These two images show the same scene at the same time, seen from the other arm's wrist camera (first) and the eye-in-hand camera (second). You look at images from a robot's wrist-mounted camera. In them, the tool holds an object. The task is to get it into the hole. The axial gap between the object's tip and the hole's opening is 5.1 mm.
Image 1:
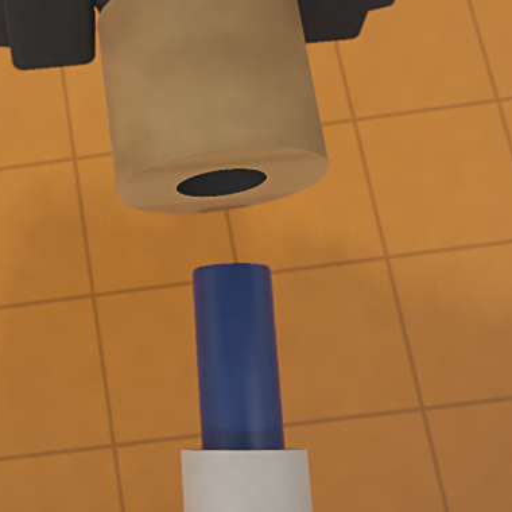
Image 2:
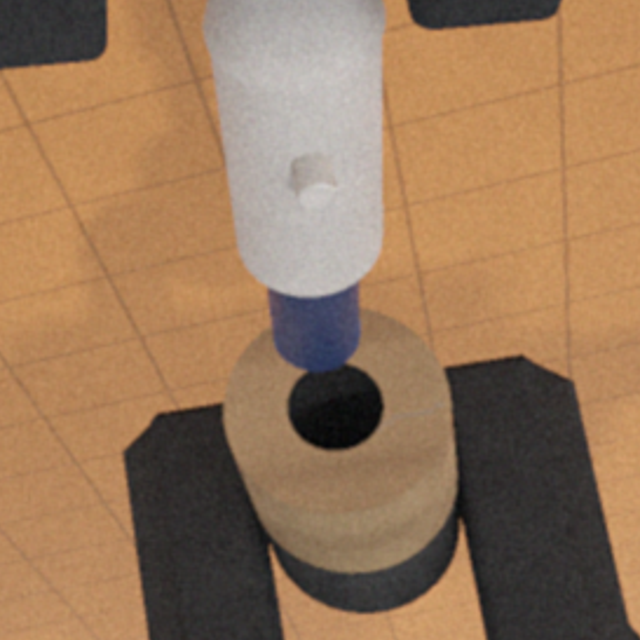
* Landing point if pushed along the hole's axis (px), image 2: x=324, y=368
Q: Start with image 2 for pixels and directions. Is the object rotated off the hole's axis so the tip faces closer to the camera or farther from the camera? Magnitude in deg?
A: Closer, 4°
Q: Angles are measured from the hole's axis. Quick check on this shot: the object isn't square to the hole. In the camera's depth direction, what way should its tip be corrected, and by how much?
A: Away from the camera, 4°
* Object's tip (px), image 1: x=231, y=268
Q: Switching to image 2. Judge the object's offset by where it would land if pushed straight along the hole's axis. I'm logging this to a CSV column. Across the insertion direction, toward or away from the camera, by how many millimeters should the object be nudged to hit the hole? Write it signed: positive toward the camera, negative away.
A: 2.6
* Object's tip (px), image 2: x=316, y=335
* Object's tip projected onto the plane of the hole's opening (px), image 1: x=219, y=194
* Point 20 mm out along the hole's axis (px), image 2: x=300, y=262
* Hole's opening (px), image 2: x=335, y=406
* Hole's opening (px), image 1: x=221, y=183
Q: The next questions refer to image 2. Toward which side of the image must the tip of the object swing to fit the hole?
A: Right
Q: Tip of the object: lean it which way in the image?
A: Right
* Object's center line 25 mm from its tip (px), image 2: x=297, y=80
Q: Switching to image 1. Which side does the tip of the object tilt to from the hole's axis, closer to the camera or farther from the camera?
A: Closer
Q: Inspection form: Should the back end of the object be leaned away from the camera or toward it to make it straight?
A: The back end should be leaned 4° toward the camera.
